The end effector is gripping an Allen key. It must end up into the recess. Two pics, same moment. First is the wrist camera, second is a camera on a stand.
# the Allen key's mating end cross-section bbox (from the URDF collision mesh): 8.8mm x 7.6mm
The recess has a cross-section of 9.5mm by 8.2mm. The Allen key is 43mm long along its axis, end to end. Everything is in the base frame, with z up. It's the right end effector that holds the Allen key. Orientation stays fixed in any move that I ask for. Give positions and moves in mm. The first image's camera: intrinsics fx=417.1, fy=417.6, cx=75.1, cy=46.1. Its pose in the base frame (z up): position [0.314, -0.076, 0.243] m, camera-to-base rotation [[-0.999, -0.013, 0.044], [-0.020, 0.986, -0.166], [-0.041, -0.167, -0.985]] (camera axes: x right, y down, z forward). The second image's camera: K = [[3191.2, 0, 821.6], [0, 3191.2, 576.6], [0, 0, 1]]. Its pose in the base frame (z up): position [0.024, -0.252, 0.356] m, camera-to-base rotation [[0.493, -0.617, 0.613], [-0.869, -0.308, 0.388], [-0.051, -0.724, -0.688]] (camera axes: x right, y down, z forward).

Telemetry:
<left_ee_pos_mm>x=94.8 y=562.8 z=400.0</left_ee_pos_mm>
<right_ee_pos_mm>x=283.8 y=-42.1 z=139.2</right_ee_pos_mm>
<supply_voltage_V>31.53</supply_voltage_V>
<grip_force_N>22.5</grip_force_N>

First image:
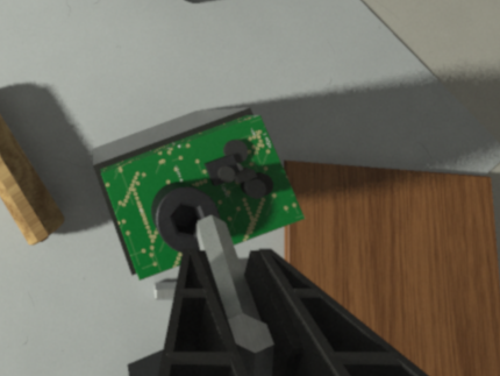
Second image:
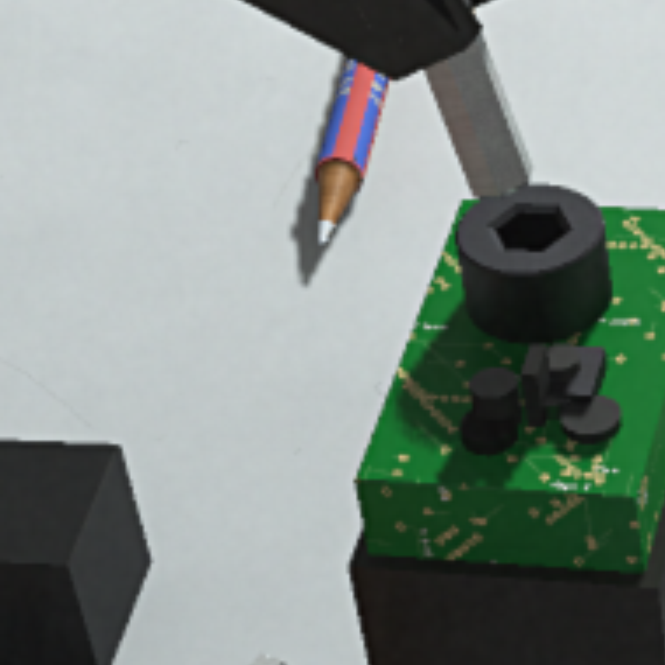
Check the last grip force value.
22.5 N
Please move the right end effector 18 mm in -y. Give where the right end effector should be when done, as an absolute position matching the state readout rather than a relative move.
x=283.8 y=-60.1 z=139.2
